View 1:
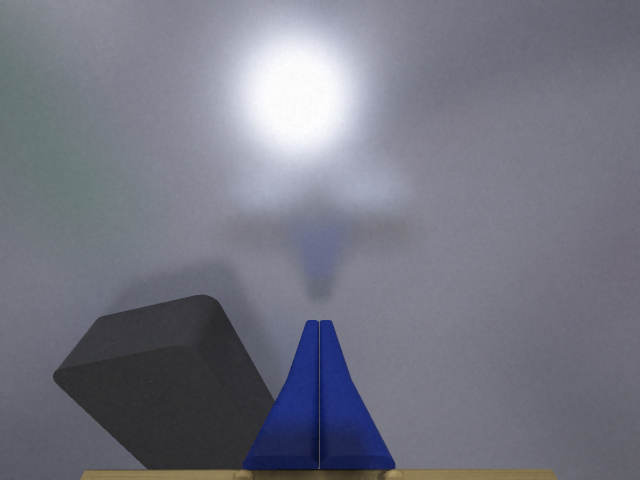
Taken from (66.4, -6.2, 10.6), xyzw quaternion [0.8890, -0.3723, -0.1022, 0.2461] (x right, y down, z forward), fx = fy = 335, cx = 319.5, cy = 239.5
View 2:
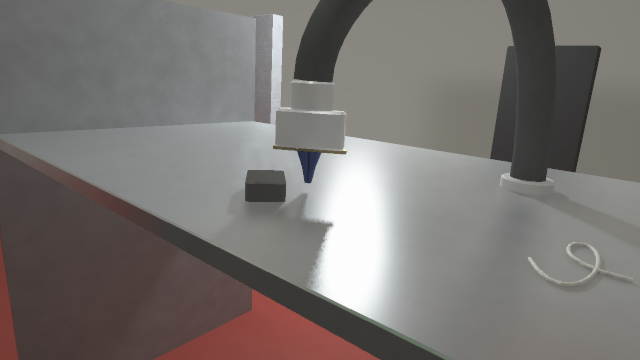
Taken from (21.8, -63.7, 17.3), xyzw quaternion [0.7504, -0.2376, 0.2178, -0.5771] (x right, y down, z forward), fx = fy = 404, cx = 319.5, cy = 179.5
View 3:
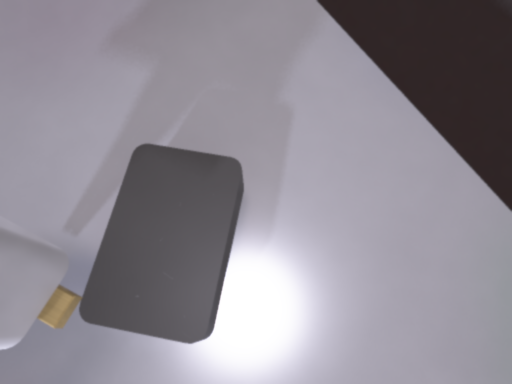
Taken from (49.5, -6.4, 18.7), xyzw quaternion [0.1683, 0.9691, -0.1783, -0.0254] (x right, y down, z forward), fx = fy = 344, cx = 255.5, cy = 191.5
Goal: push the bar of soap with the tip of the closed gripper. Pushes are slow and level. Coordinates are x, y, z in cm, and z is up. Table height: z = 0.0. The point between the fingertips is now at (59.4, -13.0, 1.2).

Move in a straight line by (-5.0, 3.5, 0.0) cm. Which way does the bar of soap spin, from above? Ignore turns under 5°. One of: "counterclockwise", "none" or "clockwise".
counterclockwise
